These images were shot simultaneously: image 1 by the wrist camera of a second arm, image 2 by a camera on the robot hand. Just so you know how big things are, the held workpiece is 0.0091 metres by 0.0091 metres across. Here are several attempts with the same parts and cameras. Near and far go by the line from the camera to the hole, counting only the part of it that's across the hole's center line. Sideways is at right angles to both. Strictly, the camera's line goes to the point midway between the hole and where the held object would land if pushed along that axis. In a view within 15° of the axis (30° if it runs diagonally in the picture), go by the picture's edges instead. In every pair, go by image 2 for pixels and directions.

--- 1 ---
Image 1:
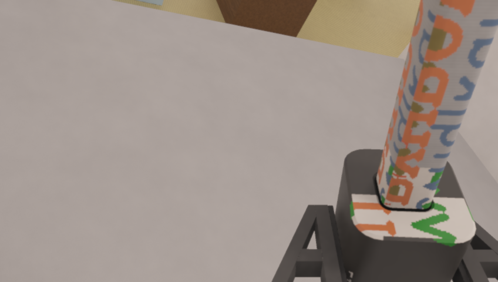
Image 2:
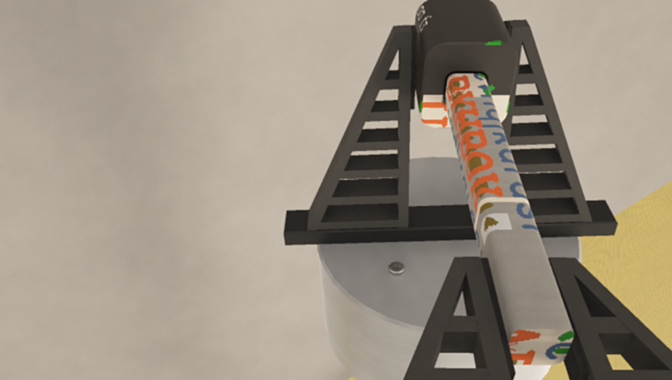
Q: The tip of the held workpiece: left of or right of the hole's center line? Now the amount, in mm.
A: 0 mm

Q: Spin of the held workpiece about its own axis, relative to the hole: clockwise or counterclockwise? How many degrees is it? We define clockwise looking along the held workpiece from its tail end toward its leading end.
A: 0°

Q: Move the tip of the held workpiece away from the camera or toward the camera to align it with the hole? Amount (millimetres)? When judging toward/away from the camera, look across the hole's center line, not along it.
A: 0 mm

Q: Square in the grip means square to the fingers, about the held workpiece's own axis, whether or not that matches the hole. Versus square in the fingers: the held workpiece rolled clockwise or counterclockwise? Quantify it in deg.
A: 0°
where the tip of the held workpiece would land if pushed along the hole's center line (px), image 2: [464, 90]

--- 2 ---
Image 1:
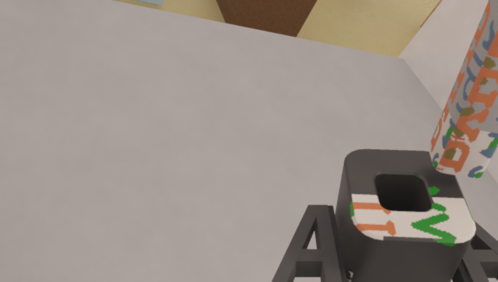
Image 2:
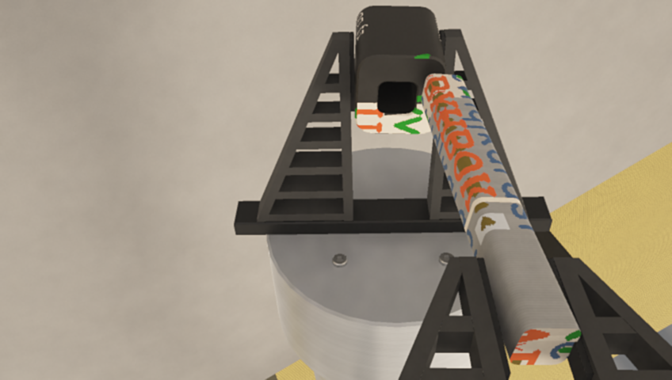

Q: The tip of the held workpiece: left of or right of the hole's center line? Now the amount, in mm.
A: right, 11 mm

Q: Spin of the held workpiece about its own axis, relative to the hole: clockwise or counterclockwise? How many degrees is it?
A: clockwise, 5°

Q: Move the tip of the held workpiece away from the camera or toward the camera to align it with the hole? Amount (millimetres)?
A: away, 3 mm

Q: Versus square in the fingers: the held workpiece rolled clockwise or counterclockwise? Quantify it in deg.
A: clockwise, 7°
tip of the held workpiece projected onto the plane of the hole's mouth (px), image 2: [439, 82]
